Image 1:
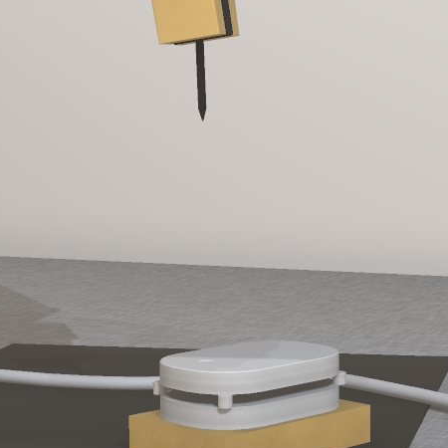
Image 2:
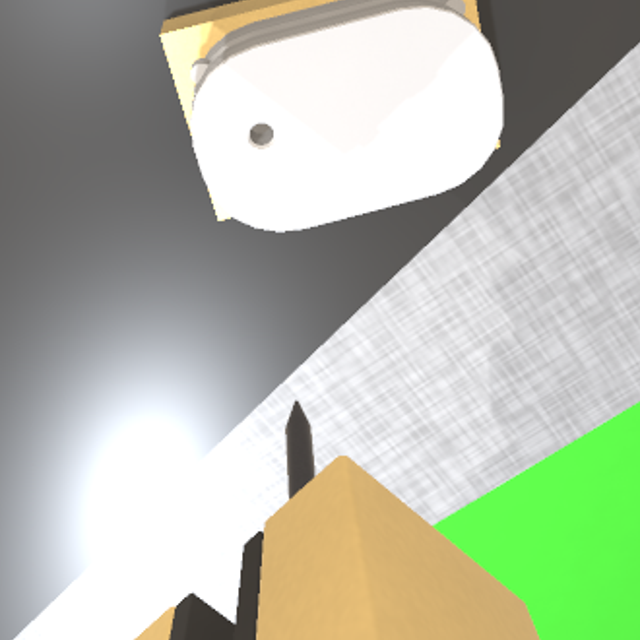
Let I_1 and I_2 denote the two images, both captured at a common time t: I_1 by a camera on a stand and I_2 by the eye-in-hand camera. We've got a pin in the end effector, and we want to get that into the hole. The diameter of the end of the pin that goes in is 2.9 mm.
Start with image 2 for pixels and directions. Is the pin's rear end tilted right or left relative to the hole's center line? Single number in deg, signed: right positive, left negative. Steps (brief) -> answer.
Tip at (296, 401)
10 mm back along its center line: (300, 467)
If it were straight, that would be at (304, 465)
The difference has a component of 3.7 px left
At about 9.42 px/mm, that's 3.7 / 9.42 = 0.4 mm
Its rear end leans asin(0.4 / 10) = 2° that way, so its tip points right
Answer: -2
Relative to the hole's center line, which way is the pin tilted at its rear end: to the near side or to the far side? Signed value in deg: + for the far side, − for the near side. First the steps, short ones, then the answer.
If it were straight, the pin would be seen about 40° from end-on
It's seen about 41° from end-on
Its rear end leans 41 - 40 = 1° to the far side, so its tip points to the near side
Answer: 1
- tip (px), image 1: (202, 121)
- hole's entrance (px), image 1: (206, 361)
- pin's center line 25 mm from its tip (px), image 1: (199, 49)
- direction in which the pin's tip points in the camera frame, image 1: [0.04, 0.99, 0.12]
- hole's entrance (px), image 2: (261, 135)
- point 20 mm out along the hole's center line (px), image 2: (266, 173)
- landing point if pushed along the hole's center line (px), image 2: (262, 132)
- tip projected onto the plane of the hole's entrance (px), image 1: (206, 360)
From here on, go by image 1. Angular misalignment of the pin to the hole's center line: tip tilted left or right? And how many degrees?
right, 2 deg
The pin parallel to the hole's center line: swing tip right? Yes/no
no
